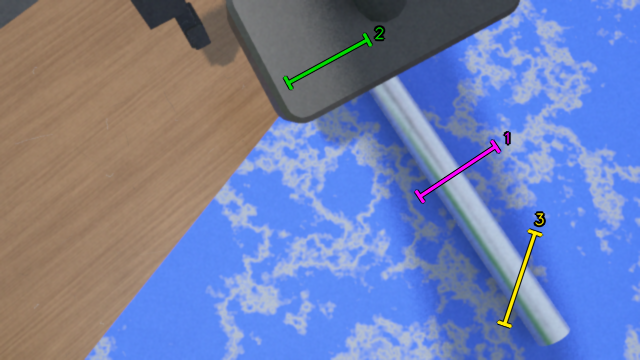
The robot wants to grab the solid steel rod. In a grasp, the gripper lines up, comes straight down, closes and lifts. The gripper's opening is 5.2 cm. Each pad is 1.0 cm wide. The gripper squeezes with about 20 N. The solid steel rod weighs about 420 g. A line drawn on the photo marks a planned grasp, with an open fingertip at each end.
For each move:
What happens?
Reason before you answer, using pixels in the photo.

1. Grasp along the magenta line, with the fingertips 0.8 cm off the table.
Open fingertips: [419, 196] and [495, 146]
Way in: clear.
The fingers overlap it by 1.1 cm from their tips.
Width at the pads: 1.7 cm
Once gripped, the pads press on it head-on.
Weight: about 420 g
Center of mass: [441, 170], 0.5 cm horizontally from the middle of where it's gripped
The pads can hold that.
Answer: It's held firmly, and lifts cleanly.
